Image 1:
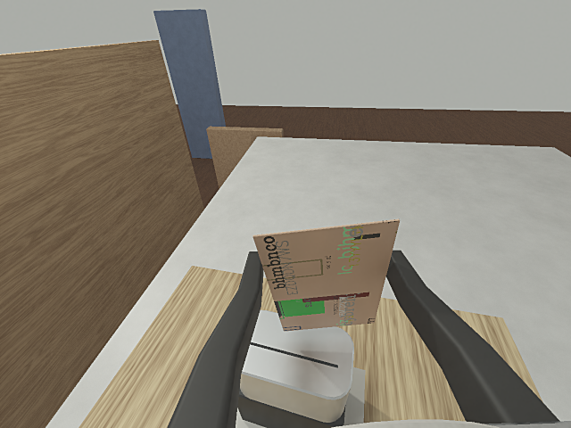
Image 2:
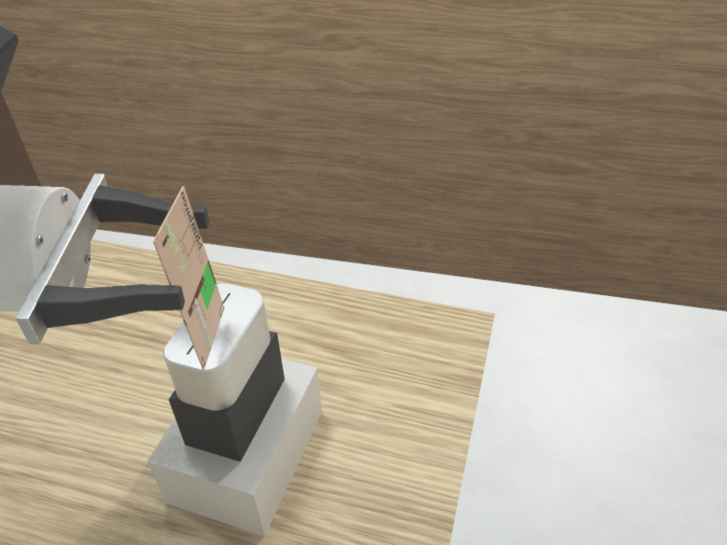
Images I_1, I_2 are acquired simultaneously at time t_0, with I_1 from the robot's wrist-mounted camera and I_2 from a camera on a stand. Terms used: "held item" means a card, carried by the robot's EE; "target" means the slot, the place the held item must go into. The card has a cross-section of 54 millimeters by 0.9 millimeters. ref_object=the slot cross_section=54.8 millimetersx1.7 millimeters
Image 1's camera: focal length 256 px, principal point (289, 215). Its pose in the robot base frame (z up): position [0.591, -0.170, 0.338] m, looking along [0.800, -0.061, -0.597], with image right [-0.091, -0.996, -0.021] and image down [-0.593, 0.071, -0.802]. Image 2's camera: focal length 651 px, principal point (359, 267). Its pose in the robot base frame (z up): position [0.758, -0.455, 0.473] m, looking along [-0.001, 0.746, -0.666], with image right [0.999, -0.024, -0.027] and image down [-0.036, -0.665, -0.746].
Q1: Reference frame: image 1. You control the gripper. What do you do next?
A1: Tilt the card's rear end 5° right and 7° farther from the camera, pivoting on its leading end. Twist it 17° clockwise, as seen from its rear end. Move the card 2.1 cm left and 1.3 cm closer to the camera. Then push it straight in.
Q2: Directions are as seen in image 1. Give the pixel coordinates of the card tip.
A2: (328, 326)
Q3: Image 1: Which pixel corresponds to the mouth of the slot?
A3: (291, 354)
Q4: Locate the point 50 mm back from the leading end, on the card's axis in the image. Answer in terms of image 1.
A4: (327, 281)
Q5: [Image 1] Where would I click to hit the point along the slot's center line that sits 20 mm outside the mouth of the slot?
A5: (290, 336)
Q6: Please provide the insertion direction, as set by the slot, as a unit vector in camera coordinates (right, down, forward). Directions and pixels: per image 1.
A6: [0.02, 0.80, 0.60]
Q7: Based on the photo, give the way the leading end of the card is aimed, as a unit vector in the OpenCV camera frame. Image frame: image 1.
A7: [0.12, 0.72, 0.68]
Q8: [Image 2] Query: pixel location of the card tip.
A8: (214, 337)
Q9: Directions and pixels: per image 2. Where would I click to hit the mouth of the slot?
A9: (209, 322)
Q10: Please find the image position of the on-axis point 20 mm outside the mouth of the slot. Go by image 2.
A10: (203, 299)
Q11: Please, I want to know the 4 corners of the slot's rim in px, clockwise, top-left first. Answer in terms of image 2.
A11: (228, 293), (230, 294), (188, 354), (186, 353)
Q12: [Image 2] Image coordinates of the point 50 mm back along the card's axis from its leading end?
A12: (189, 268)
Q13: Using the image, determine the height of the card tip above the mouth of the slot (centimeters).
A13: 1.1 cm
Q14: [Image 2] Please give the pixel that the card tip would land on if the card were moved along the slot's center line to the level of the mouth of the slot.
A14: (217, 350)
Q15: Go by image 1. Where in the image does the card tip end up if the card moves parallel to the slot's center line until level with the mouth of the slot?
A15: (327, 336)
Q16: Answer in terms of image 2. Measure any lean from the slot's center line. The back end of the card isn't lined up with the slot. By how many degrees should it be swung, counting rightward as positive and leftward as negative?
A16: +4°
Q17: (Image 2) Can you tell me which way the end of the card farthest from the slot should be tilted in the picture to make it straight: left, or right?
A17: Right
